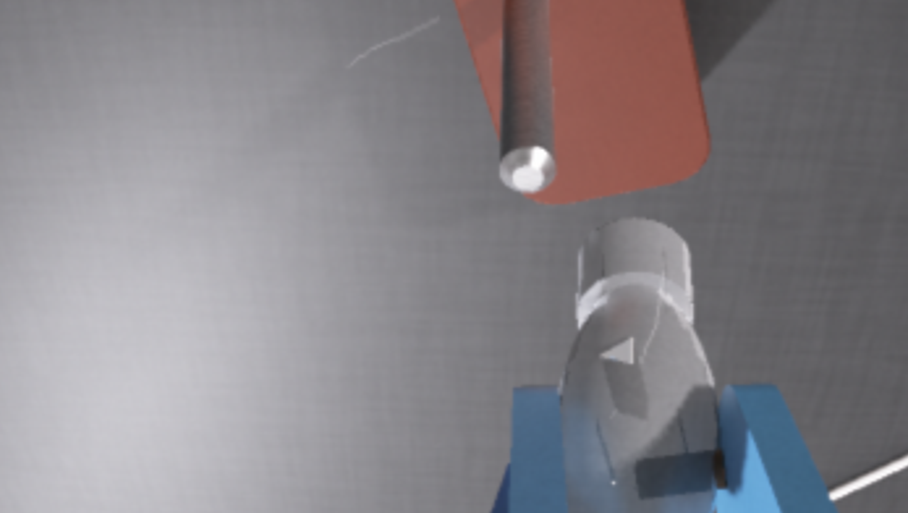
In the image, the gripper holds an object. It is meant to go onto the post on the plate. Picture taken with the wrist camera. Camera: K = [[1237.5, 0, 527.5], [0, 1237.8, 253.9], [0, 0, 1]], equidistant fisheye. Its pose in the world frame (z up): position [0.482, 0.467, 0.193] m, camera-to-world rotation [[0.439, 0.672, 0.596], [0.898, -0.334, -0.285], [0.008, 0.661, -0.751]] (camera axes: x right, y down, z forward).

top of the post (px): [527, 178]
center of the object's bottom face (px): [634, 259]
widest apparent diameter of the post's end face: 30 px
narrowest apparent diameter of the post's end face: 24 px
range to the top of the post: 15.3 cm
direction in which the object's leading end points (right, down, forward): [0.05, -0.65, 0.76]
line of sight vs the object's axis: 41°
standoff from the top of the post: 12 mm
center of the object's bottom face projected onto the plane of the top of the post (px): [627, 197]
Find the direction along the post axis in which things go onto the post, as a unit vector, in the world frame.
[0.00, 0.00, -1.00]
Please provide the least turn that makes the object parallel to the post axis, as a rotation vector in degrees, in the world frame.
[-3, 2, 0]
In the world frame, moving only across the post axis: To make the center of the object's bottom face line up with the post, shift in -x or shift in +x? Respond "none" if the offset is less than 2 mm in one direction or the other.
-x
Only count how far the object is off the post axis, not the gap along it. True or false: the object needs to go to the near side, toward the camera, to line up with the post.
True
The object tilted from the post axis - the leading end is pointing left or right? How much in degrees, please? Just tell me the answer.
right, 3°
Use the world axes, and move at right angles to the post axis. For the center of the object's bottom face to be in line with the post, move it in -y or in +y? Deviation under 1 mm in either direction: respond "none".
-y
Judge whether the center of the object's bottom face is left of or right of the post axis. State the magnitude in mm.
right, 12 mm
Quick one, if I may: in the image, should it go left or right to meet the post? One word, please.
left
